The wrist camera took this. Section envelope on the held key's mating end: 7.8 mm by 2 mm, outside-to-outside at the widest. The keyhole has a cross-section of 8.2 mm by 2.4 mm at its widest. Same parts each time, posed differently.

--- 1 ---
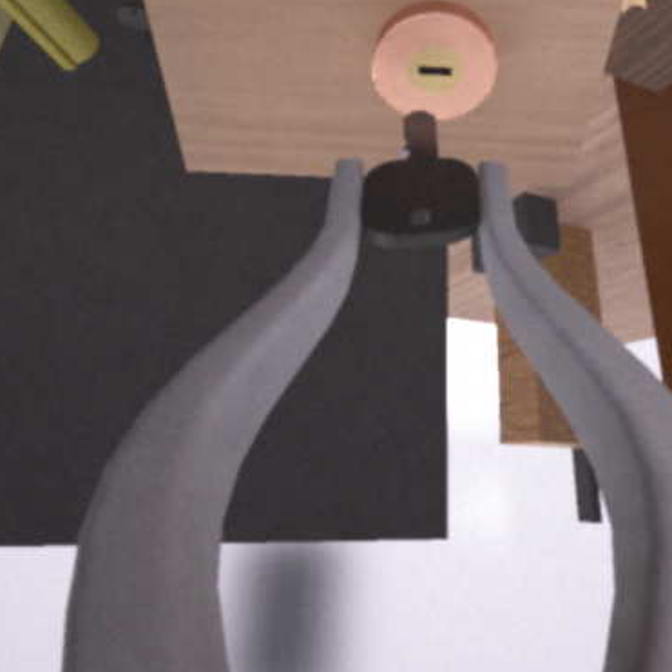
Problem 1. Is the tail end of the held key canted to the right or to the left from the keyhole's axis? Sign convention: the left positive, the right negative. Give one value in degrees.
-1

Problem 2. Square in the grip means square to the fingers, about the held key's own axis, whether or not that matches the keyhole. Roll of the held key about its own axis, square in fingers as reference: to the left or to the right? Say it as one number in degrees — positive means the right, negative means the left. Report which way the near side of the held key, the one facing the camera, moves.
-5

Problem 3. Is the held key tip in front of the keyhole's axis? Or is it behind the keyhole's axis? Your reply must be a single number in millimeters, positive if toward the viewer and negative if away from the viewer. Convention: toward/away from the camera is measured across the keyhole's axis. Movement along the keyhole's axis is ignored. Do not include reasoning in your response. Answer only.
-3.3

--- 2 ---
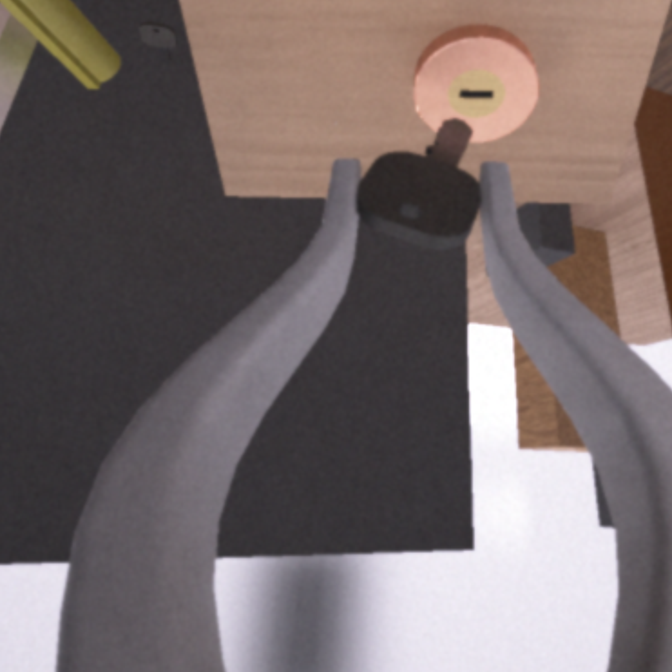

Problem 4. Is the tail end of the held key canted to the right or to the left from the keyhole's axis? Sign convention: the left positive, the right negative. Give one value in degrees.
16

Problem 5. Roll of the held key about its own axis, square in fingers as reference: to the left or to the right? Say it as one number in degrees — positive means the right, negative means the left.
10

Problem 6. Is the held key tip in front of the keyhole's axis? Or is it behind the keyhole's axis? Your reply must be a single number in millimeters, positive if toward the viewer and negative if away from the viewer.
0.0

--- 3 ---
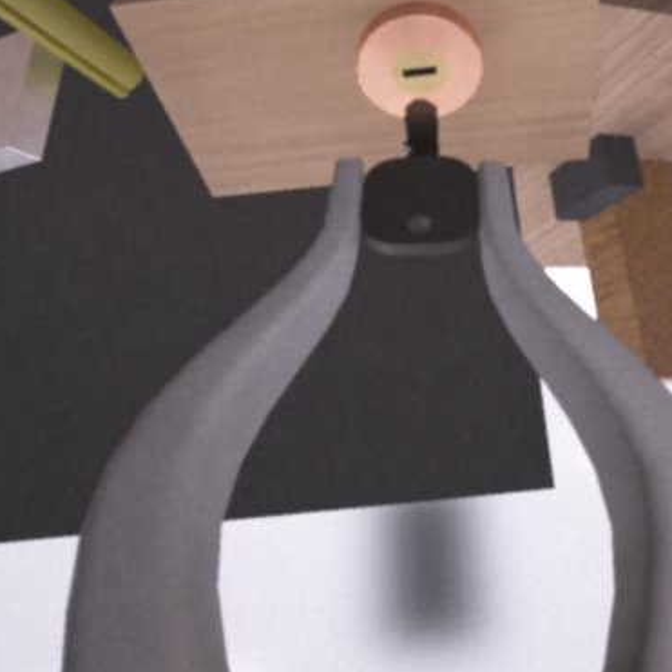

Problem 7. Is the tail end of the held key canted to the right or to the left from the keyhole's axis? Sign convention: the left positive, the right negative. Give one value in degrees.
0

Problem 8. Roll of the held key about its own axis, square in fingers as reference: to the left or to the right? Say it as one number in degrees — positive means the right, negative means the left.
-4

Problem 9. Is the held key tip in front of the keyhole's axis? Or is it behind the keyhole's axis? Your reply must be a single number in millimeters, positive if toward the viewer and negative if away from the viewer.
0.0

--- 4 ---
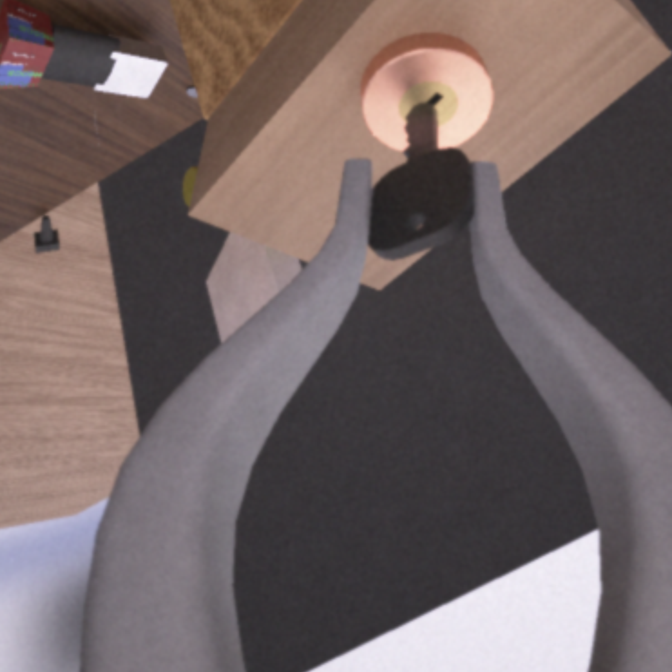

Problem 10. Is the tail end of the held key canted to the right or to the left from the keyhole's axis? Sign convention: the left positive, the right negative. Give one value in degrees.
7

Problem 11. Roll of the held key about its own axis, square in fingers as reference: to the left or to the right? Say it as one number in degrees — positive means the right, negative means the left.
-31

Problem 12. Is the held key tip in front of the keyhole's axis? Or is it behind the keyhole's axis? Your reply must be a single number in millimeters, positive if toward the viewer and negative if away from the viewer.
0.8

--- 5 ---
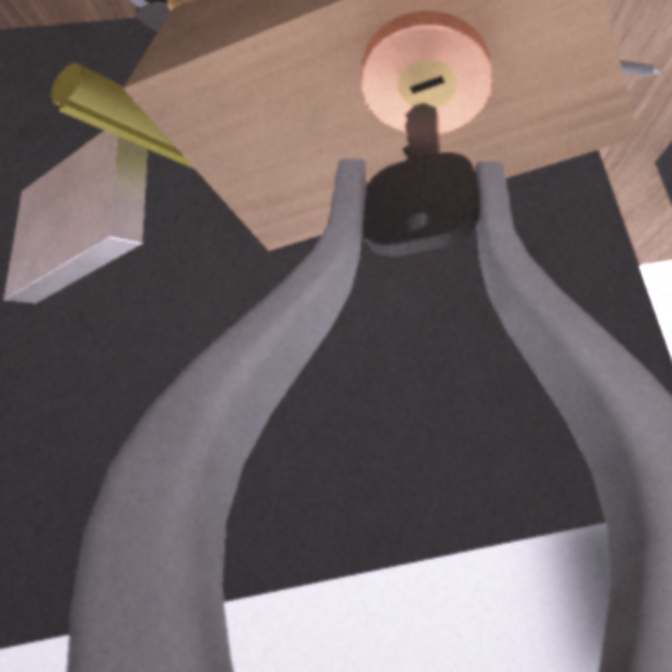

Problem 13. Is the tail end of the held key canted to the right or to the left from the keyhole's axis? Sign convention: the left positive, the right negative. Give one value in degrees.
1

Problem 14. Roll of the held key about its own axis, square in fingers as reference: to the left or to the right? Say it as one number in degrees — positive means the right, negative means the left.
-18

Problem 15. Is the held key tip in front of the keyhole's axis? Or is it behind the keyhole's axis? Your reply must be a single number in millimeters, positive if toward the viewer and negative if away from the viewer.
-2.7

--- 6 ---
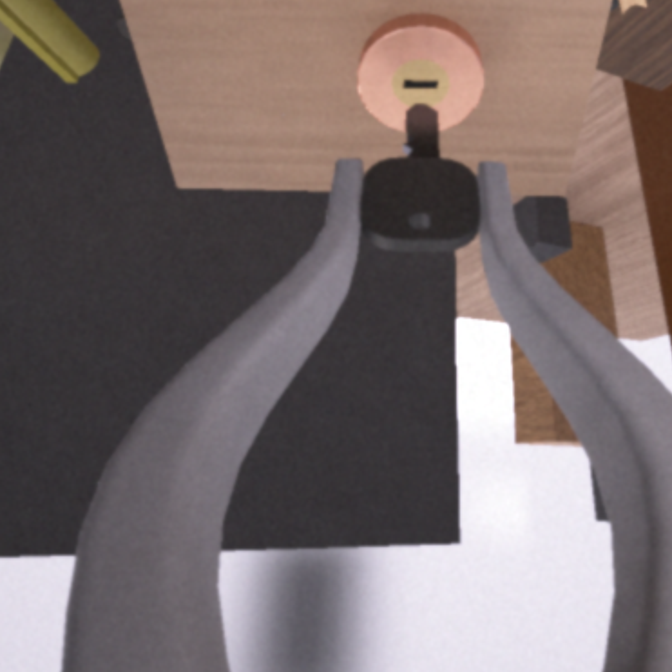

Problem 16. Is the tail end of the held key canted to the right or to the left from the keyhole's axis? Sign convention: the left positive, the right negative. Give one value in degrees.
0

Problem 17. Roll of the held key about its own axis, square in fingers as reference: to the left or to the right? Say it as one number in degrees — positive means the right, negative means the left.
0

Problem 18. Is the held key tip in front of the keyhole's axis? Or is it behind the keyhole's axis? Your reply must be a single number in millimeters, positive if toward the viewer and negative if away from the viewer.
0.0

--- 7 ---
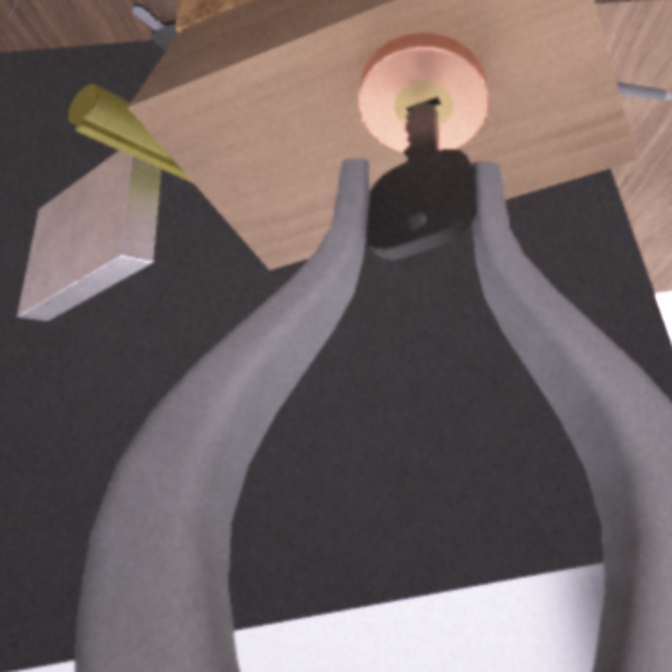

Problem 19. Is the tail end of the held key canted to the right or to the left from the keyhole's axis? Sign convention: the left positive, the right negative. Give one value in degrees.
0

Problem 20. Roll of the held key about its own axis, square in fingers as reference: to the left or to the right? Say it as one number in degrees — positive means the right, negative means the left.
-28

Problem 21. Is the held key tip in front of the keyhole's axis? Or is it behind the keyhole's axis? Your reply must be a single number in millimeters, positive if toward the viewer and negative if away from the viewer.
1.6

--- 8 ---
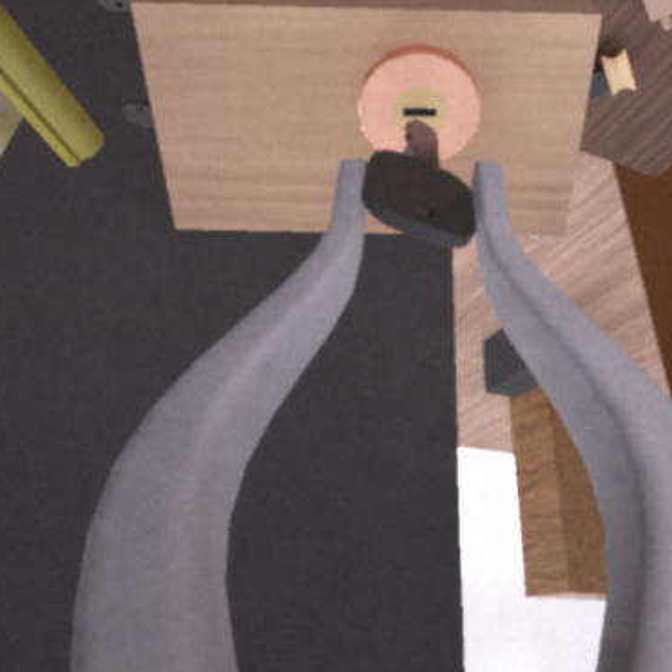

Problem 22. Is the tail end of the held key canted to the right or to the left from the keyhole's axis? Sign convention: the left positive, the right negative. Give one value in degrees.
0

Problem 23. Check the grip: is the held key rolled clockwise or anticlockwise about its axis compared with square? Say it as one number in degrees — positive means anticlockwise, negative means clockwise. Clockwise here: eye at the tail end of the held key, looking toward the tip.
-23

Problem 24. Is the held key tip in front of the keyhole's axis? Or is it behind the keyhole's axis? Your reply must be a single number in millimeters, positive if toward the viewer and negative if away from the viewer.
1.7
